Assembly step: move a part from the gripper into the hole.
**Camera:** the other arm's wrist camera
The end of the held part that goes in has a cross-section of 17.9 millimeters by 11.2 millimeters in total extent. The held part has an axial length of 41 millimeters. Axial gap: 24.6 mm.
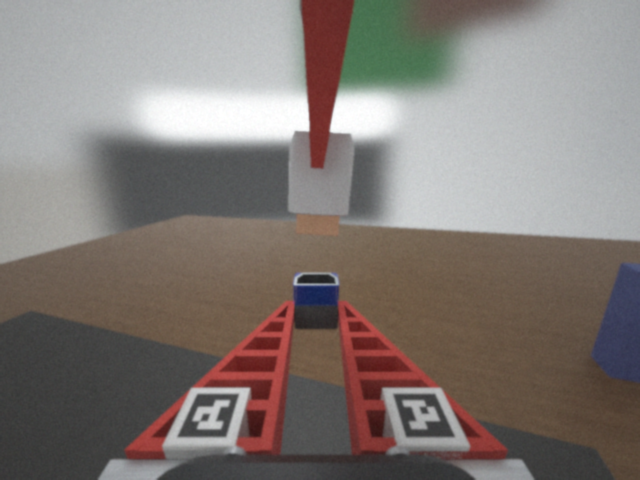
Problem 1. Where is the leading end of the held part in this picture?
[317, 230]
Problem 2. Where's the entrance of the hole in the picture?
[316, 278]
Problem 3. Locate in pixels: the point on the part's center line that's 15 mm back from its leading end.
[318, 197]
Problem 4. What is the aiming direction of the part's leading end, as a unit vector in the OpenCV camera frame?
[-0.05, 0.93, 0.37]
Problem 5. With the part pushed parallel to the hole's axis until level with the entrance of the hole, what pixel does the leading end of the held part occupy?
[317, 281]
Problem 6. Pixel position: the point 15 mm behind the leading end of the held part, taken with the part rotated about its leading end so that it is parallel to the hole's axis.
[317, 196]
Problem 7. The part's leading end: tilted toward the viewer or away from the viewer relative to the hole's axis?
Away
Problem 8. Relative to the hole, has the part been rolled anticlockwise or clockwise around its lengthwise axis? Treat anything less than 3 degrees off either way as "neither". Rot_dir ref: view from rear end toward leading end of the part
neither
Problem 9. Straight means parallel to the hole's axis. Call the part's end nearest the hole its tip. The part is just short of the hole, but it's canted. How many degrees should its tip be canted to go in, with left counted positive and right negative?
-3°
